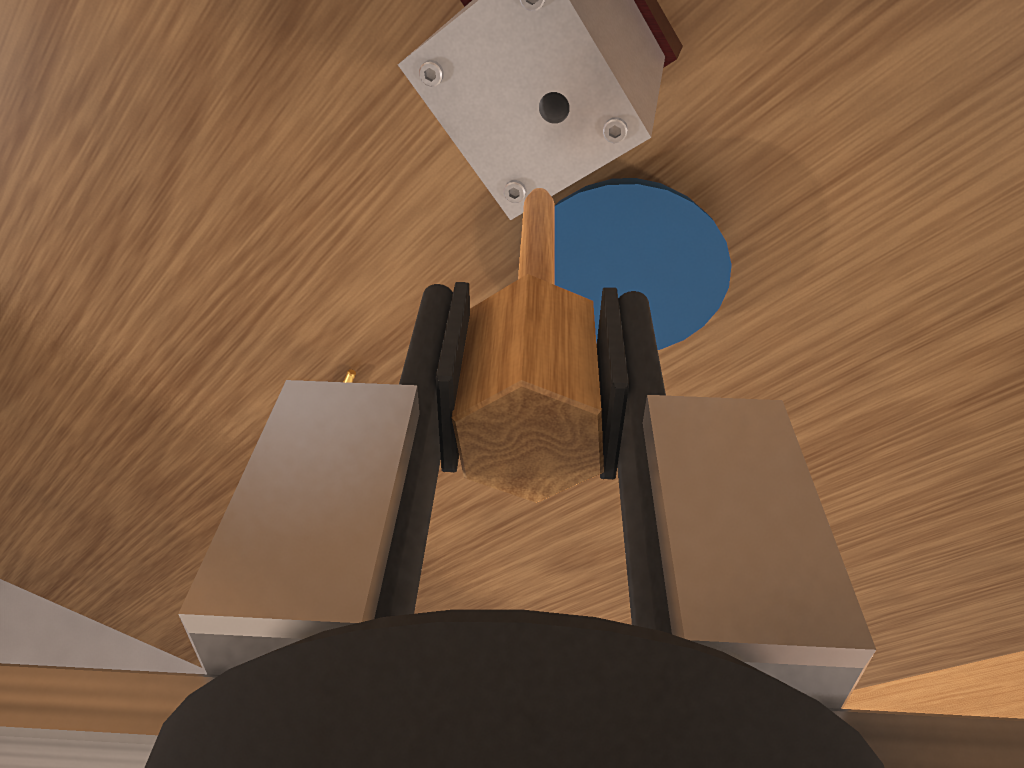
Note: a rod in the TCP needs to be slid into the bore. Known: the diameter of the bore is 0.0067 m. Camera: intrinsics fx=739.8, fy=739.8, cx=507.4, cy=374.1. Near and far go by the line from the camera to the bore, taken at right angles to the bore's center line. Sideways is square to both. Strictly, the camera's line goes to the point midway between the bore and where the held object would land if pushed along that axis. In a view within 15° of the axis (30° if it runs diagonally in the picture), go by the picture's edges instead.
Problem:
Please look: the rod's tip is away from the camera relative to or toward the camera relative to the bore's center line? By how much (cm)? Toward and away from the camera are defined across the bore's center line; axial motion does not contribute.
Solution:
Away, 1.1 cm
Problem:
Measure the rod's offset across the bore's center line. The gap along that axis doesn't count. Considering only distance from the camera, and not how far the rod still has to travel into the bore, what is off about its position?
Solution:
It is too far from the camera
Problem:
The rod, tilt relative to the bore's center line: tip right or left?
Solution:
Left
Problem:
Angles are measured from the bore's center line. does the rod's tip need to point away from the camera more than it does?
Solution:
no
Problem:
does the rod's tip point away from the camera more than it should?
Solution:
yes
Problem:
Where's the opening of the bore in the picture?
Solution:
(554, 107)
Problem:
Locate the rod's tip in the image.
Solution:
(539, 197)
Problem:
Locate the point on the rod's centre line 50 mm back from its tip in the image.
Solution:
(533, 337)
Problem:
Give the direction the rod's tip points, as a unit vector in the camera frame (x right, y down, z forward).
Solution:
[0.05, -0.61, 0.79]
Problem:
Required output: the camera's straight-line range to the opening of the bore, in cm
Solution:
16.9 cm
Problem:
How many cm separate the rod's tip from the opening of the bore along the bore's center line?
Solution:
1.8 cm
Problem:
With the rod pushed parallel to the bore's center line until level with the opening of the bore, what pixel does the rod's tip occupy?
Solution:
(553, 164)
